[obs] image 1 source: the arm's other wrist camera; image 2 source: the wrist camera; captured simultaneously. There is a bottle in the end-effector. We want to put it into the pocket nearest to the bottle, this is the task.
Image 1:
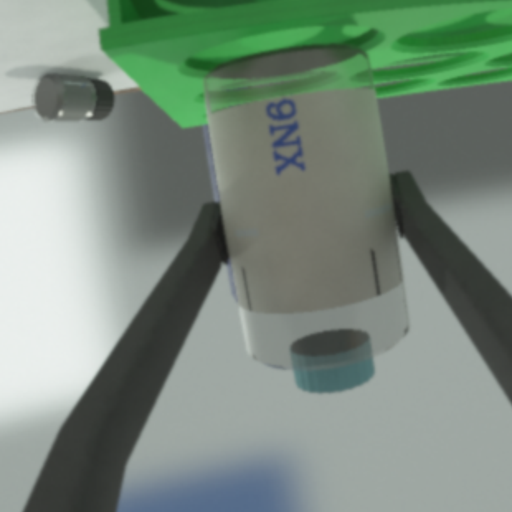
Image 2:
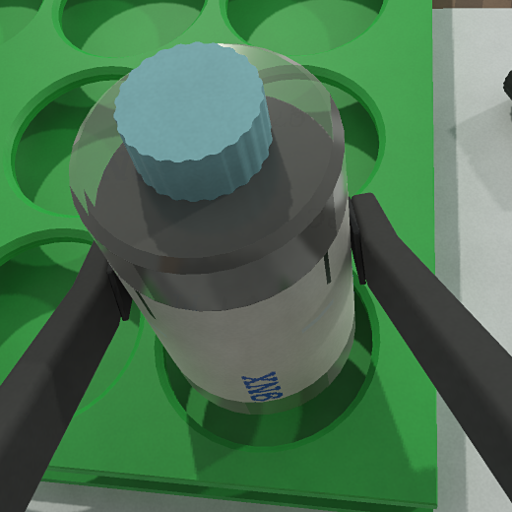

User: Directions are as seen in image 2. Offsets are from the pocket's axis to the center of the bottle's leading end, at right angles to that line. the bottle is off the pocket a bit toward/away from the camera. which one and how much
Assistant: away, 3 mm
